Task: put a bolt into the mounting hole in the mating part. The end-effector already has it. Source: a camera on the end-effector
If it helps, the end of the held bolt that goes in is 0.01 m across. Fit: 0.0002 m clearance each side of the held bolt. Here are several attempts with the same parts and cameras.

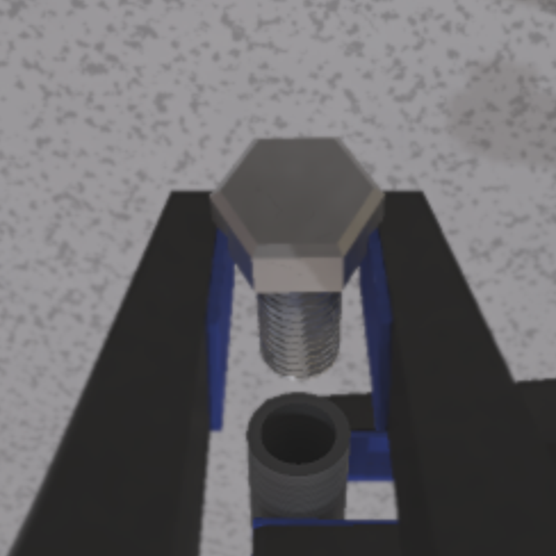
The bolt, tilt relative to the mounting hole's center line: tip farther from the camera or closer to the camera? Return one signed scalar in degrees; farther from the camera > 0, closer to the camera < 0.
8.5
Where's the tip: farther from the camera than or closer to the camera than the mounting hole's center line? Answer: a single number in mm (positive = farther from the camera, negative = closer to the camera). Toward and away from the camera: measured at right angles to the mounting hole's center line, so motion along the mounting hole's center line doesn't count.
-2.2
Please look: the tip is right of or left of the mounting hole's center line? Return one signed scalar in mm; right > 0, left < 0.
0.1
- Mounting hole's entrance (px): (298, 433)
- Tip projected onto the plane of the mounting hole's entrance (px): (299, 446)

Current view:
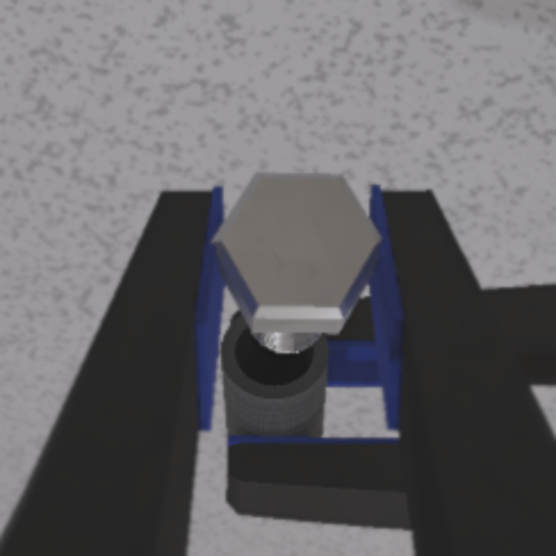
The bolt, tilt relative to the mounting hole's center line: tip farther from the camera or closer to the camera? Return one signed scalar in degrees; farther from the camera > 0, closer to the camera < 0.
17.3
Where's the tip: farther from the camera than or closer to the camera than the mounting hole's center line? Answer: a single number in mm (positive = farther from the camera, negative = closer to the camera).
0.4
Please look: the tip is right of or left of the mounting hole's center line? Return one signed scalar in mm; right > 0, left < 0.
1.5
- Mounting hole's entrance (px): (274, 350)
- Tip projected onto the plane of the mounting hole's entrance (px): (286, 348)

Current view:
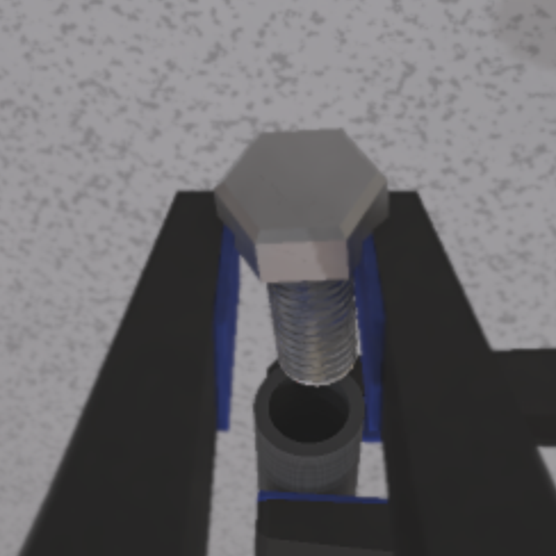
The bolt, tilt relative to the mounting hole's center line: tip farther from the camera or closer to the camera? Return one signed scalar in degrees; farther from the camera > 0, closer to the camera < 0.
-3.6
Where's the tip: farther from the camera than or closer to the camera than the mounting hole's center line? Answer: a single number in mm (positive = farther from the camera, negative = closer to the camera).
2.0
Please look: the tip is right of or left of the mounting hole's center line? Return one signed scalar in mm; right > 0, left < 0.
0.9
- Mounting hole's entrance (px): (309, 407)
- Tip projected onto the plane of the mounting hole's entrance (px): (316, 393)

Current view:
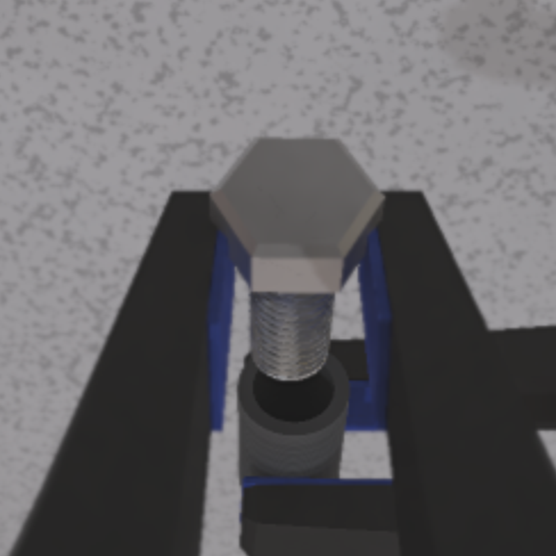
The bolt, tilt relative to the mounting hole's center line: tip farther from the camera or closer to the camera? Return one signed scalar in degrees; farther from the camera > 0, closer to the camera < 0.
3.7
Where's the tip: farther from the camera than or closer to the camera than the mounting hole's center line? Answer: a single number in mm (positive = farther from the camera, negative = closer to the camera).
1.4
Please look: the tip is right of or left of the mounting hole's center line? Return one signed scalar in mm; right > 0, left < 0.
-0.8
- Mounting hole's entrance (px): (293, 387)
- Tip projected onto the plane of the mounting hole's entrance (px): (288, 377)

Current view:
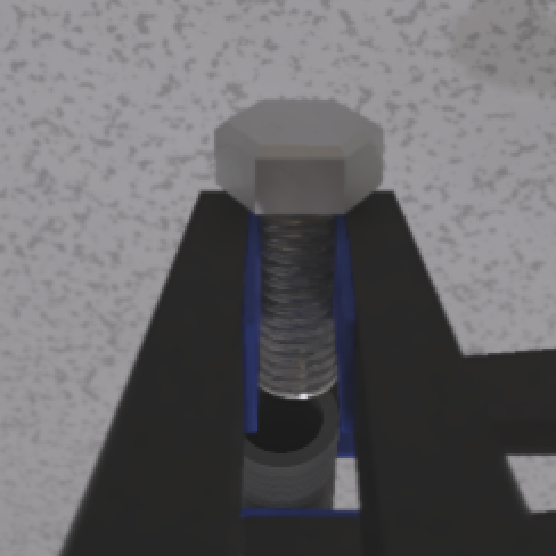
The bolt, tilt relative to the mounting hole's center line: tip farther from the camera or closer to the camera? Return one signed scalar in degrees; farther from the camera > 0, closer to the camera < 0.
-24.8
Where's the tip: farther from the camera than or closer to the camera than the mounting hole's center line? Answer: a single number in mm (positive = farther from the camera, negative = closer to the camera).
-0.1
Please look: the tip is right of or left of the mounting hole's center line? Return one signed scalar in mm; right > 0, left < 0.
1.8
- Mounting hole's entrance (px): (281, 416)
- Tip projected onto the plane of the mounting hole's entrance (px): (295, 417)

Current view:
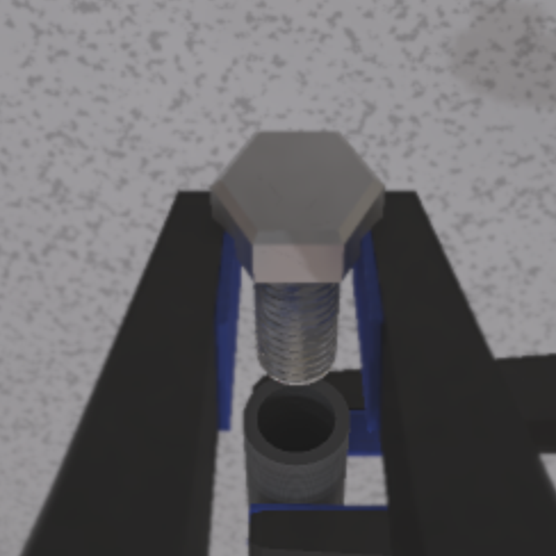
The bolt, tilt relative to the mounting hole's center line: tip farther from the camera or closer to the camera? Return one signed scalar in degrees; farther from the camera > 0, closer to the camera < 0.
0.0
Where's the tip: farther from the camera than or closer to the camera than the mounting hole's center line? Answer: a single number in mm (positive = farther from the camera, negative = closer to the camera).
0.0
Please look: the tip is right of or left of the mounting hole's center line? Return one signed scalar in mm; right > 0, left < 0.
0.0
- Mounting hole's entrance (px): (296, 418)
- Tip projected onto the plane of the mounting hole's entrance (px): (296, 418)

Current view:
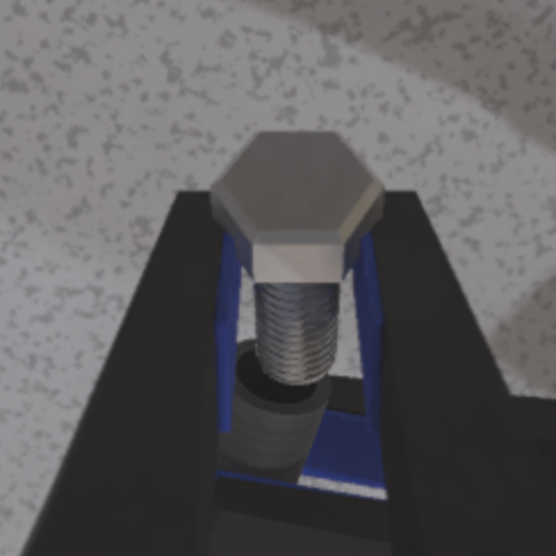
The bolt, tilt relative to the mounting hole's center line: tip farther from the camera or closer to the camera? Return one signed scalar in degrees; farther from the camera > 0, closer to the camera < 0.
19.5
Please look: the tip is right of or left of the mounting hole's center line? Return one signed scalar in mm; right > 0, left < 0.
1.5
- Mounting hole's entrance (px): (276, 375)
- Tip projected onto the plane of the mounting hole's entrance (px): (288, 378)

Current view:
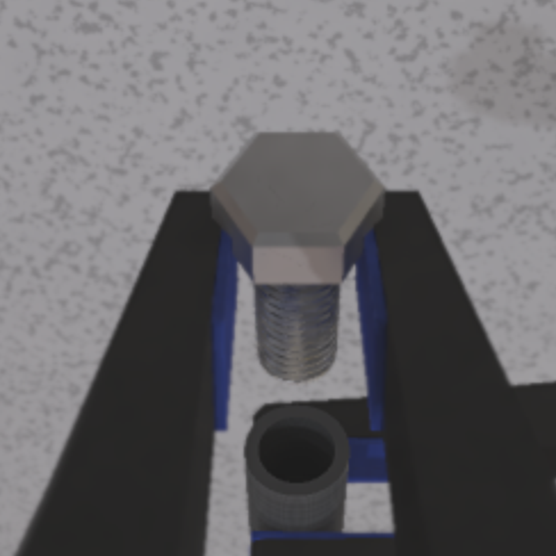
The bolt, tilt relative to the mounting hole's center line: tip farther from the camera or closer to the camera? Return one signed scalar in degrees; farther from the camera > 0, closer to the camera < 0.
0.4
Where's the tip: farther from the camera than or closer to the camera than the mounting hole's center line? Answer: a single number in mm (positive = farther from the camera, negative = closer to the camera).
2.0
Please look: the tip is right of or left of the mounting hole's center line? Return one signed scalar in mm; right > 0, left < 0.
-0.1
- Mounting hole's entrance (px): (296, 449)
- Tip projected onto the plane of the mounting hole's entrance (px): (296, 437)
